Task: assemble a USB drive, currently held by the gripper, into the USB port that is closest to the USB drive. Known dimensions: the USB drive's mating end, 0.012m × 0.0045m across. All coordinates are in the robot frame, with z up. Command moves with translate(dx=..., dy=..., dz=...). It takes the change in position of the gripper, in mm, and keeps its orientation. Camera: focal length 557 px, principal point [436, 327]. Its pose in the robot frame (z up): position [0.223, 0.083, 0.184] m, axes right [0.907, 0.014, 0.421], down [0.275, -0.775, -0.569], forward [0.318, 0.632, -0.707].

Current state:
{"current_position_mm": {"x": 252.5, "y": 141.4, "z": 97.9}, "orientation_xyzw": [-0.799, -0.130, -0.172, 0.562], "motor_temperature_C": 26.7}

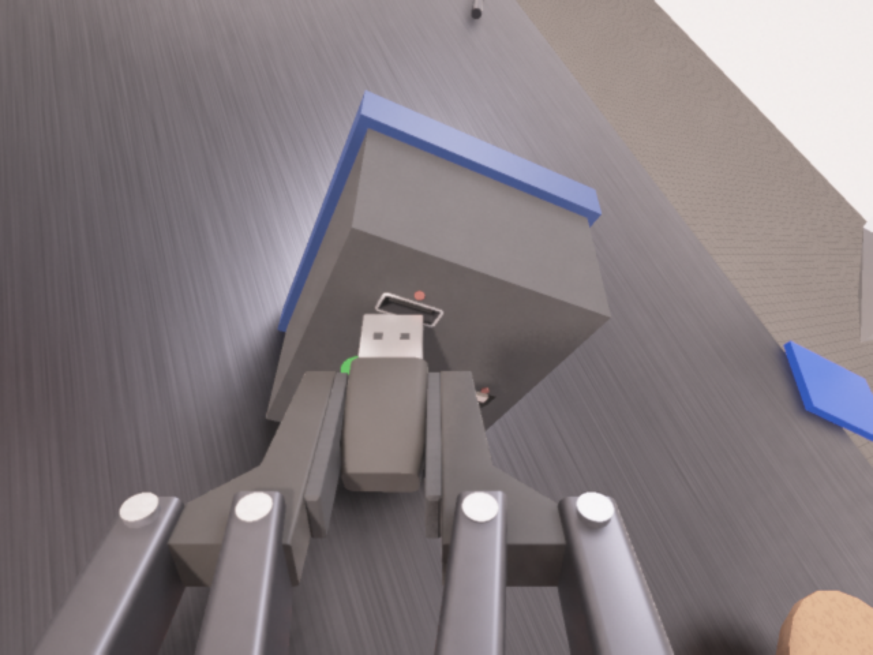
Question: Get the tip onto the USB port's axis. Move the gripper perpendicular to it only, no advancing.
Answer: translate(dx=2.6, dy=0.0, dz=1.9)

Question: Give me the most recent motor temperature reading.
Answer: 26.7 C
